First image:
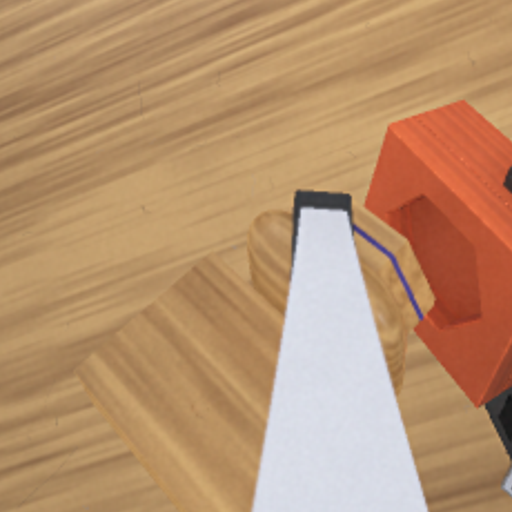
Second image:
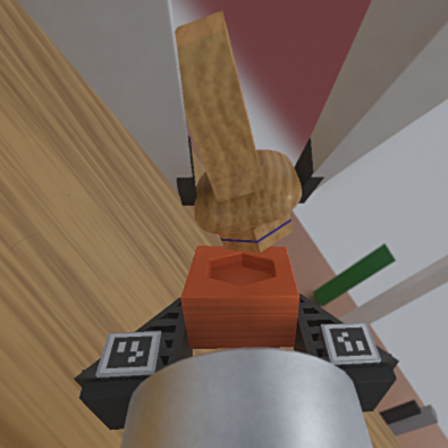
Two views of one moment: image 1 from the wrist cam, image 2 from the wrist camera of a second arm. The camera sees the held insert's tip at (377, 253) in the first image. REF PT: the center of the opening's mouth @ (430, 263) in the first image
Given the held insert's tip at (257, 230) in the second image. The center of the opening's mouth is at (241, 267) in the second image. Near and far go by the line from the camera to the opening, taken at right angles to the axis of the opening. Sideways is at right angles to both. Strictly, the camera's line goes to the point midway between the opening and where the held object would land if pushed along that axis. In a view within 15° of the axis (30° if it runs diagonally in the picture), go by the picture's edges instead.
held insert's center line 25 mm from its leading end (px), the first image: (290, 341)
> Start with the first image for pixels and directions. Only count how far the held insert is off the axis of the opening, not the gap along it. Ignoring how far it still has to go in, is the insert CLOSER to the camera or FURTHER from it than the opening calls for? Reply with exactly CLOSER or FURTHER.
CLOSER
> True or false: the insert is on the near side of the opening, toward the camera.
True
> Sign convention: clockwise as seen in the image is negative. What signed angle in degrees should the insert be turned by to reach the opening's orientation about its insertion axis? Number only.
-2
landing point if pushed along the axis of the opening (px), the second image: (257, 263)
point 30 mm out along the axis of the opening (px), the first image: (316, 318)
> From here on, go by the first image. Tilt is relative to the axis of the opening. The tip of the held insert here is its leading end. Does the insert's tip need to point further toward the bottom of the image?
Yes
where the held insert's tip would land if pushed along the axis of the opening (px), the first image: (427, 231)
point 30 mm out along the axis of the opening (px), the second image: (239, 186)
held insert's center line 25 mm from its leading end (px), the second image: (237, 163)
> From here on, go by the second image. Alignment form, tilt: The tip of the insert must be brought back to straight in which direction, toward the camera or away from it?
The tip must be brought back 13° toward the camera.
